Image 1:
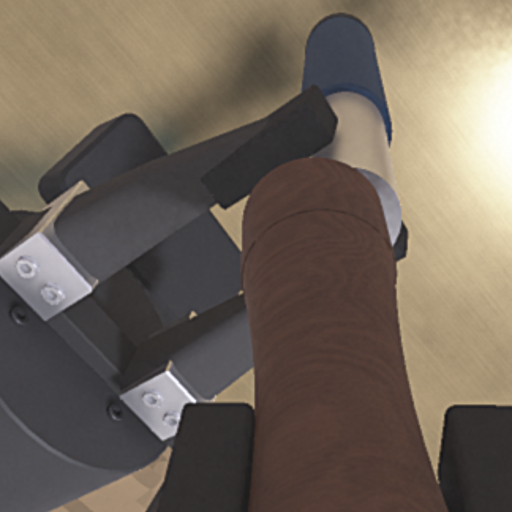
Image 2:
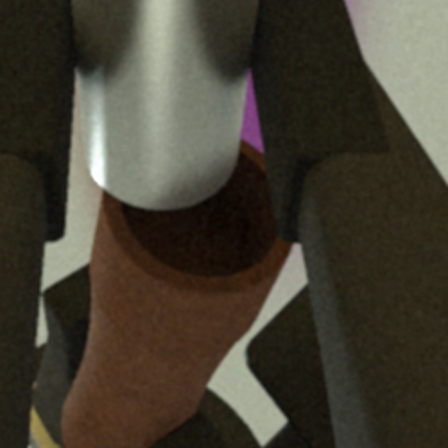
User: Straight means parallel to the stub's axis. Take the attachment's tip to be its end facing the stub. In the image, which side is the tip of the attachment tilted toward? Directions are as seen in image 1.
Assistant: Left

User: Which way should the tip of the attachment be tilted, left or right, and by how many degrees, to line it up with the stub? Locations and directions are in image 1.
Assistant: Right, 4.0 degrees

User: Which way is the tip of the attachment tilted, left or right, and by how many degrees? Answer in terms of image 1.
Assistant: Left, 4.0 degrees

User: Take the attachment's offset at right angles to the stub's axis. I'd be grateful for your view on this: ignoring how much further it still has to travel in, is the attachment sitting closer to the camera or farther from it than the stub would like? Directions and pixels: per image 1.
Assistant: closer

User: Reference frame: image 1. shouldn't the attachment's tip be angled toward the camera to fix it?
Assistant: no

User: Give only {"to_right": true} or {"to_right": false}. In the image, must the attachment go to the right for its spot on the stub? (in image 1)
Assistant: {"to_right": true}
